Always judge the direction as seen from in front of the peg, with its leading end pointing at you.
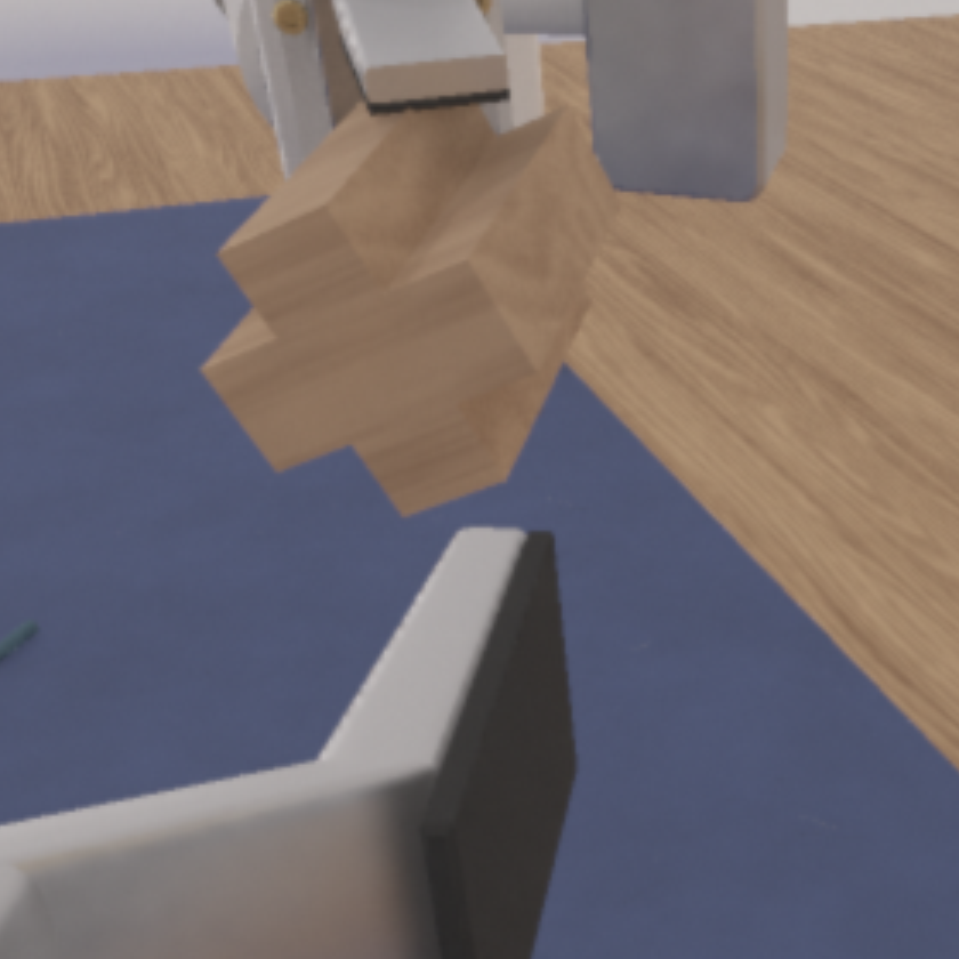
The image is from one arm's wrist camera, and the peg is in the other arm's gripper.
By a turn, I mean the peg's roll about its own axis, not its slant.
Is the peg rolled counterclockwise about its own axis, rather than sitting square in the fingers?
yes

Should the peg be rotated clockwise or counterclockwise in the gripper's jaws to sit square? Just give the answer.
clockwise

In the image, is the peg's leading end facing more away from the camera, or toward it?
toward
